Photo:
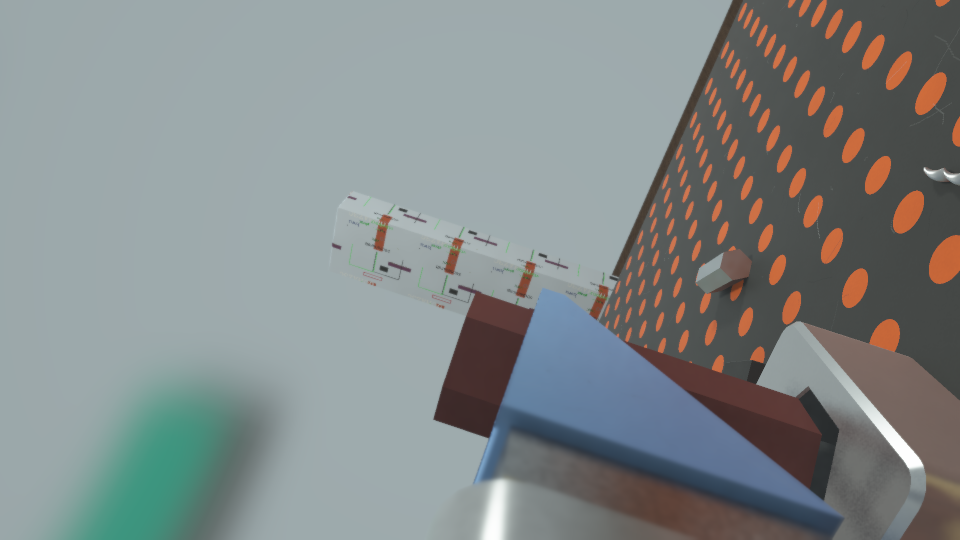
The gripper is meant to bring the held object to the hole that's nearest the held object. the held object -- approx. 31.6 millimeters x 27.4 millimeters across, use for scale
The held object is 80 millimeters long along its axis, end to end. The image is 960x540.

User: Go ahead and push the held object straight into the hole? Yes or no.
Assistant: Yes. It's lined up and straight, so guide it straight in.

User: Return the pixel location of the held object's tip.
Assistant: [782, 464]

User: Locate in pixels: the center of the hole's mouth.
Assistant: [790, 465]

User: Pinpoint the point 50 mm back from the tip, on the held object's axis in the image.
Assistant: [576, 395]

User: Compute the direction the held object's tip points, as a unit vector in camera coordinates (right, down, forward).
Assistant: [0.95, 0.31, -0.03]

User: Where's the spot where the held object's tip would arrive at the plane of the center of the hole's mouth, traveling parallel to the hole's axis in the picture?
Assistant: [787, 465]
